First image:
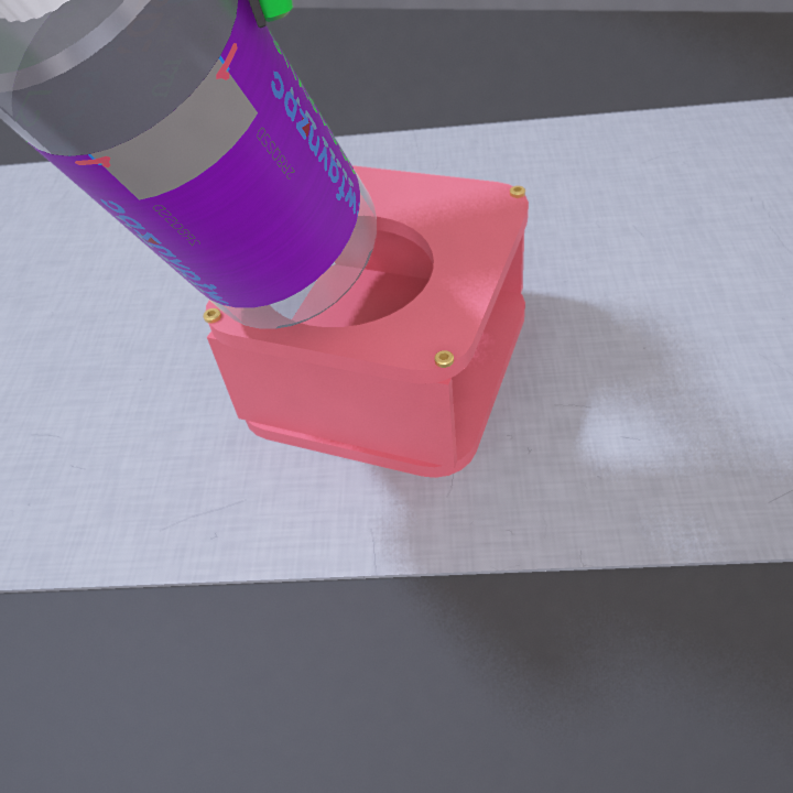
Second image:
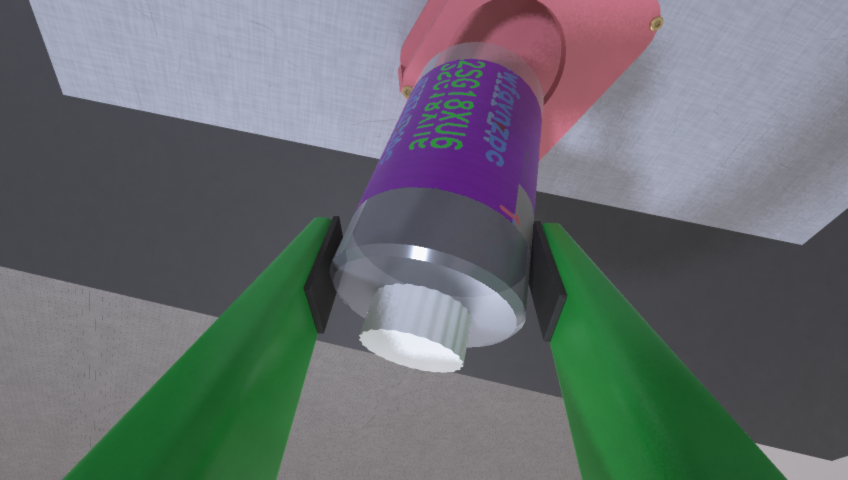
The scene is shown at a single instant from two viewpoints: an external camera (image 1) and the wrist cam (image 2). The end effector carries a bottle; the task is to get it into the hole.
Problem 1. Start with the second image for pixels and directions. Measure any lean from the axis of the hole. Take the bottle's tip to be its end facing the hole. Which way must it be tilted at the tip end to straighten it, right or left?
left
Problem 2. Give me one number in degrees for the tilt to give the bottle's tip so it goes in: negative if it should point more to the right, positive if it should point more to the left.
+18°
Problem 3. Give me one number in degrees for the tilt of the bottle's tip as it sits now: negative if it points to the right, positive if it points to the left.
-18°
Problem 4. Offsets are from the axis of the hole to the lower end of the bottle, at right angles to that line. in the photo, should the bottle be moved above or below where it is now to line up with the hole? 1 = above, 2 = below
1
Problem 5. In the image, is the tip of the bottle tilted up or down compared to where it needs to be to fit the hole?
up
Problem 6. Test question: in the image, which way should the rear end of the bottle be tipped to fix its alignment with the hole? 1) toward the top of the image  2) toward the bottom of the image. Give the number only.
1
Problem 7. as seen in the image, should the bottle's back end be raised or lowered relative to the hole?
it should be raised.
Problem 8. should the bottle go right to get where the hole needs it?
yes
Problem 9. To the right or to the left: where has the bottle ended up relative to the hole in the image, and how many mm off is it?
To the left, 15.3 mm
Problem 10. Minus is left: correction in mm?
15.3 mm
